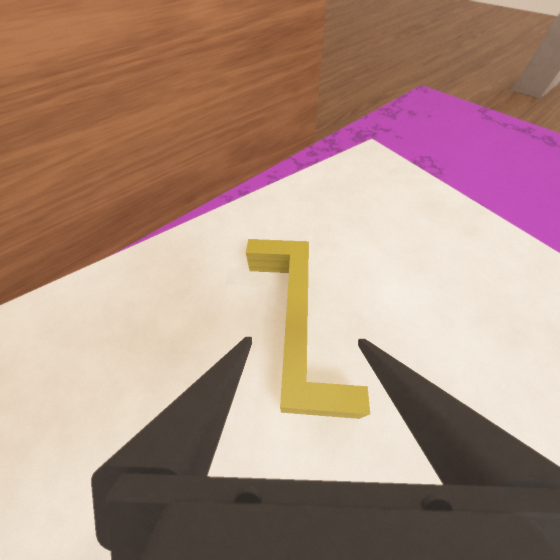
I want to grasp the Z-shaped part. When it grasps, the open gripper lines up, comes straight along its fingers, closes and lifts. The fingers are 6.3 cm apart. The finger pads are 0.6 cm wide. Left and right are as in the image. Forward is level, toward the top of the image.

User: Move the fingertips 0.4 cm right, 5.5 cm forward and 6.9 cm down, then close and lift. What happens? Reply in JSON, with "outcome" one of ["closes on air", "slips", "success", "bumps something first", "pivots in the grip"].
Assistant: {"outcome": "success"}

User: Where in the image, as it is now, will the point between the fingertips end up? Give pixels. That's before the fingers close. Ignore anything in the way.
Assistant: (301, 309)

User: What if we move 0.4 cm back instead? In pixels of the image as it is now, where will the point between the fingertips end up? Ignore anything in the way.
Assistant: (305, 347)

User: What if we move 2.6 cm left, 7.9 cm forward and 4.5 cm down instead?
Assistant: (268, 274)

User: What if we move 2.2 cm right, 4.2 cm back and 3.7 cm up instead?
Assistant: (371, 411)

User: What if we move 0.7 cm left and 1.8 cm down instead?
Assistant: (293, 350)
